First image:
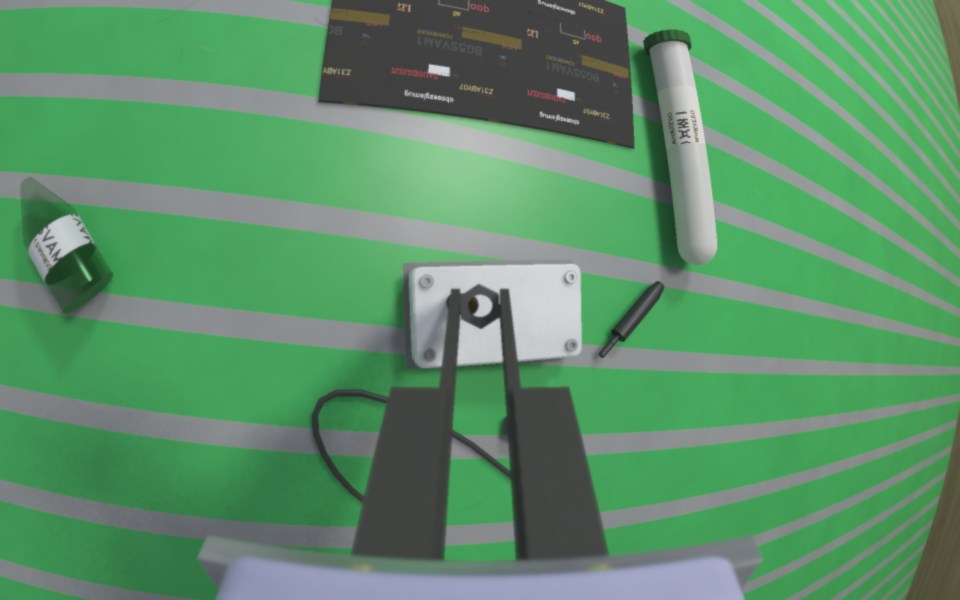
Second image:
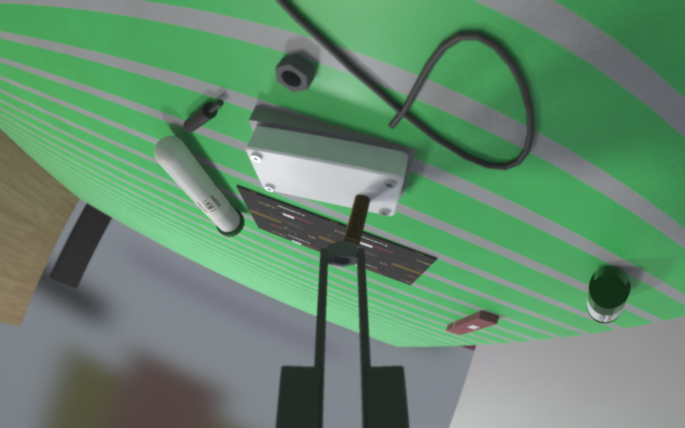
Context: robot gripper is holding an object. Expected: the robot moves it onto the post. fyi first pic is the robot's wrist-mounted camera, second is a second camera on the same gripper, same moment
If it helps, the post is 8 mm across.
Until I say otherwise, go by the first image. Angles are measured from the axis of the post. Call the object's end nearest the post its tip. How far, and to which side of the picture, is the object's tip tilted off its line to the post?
14° to the right
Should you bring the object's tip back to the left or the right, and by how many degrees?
The left, 14°
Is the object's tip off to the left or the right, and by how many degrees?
The right, 14°
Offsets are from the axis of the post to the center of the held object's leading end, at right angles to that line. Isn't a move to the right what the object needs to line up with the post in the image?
No
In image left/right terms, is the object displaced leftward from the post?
No
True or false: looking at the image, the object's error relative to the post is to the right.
True
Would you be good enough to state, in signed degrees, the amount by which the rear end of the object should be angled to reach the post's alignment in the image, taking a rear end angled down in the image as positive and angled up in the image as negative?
-5°
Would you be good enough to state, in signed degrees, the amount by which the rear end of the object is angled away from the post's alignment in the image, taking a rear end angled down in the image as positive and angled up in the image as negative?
+5°
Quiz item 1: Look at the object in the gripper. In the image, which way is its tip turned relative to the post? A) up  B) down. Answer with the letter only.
A
